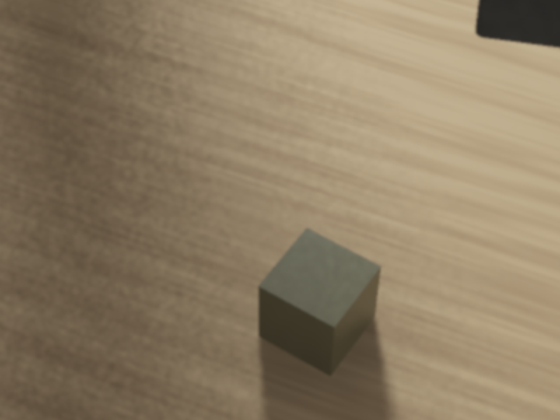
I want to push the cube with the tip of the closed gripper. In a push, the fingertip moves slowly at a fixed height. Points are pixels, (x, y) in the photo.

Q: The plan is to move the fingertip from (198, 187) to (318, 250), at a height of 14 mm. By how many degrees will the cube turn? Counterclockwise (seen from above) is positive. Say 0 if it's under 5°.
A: -51

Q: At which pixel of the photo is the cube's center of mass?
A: (318, 301)

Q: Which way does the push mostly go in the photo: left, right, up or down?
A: right
